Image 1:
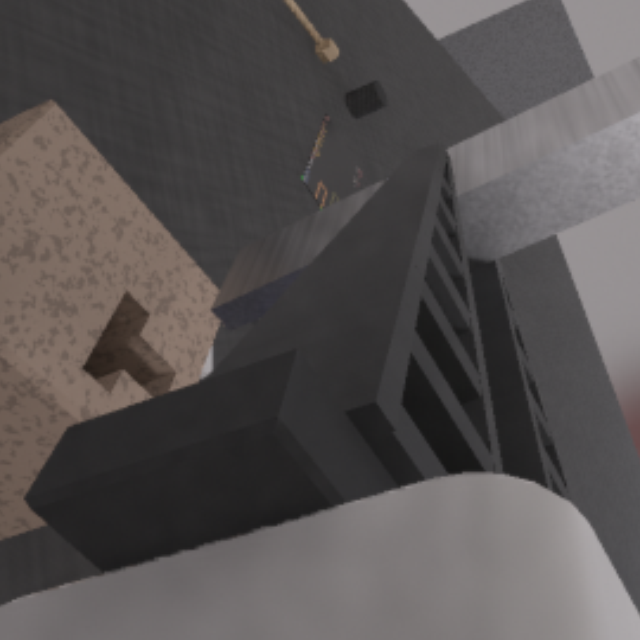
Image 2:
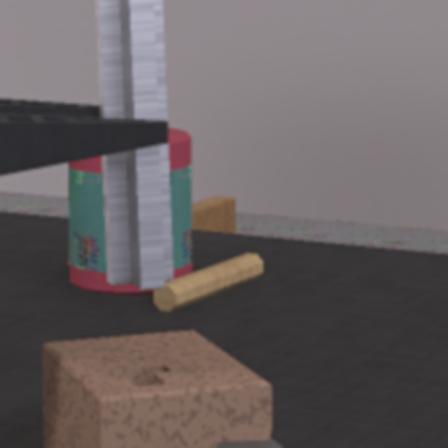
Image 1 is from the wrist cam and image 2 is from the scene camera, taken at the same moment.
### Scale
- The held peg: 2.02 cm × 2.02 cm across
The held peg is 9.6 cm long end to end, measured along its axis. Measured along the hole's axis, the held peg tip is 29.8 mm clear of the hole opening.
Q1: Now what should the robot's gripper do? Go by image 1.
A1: Swing the held peg's back end 3.1° toward the bottom of the picture and 2.9° to the far side, pivoting on its leading end. Turn it 3.9° counterclockwise, as seen from its back end. Move the held peg 1.1 mm toward the bottom of the picture and 1.3 mm to the near side. Then slide it straight in.
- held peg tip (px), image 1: (253,310)
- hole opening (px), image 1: (139,358)
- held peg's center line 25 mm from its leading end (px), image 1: (349,266)
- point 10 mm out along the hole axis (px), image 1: (175,344)
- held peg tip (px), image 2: (145,285)
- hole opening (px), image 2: (141,376)
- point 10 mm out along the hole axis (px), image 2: (141,345)
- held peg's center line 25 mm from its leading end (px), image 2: (142,206)
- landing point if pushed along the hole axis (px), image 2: (146,375)
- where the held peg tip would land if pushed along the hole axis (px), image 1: (141,352)
